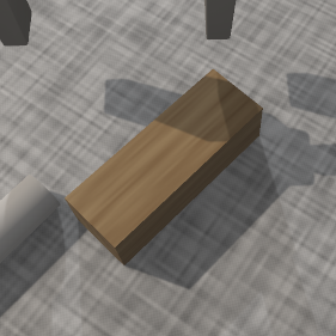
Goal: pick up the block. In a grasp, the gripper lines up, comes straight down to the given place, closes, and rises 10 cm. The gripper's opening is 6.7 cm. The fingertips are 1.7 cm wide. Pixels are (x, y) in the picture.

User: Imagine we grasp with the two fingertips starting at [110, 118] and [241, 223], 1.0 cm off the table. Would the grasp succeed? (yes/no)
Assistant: yes
